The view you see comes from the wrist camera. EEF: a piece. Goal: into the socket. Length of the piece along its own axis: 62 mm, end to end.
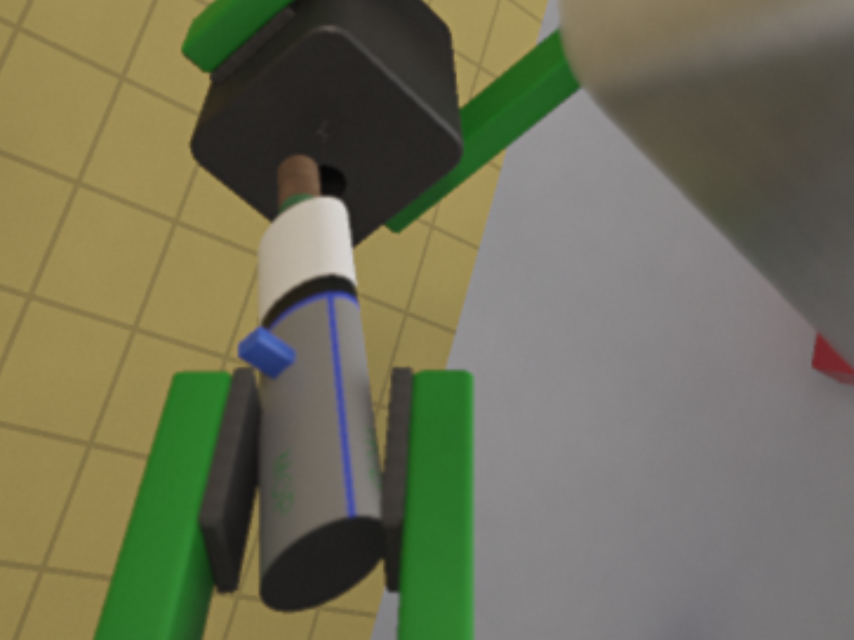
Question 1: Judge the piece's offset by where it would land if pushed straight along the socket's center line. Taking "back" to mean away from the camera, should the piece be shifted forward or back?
back

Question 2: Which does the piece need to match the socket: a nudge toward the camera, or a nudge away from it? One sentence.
It needs a nudge away from the camera.

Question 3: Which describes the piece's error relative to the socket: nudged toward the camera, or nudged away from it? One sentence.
It's nudged toward the camera.

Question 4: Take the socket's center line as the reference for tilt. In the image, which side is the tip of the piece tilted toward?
Left

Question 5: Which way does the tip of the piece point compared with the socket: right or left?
Left

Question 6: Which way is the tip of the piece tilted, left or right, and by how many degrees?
Left, 6.9 degrees

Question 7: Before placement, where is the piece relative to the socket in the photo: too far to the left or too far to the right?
It's too far to the left.
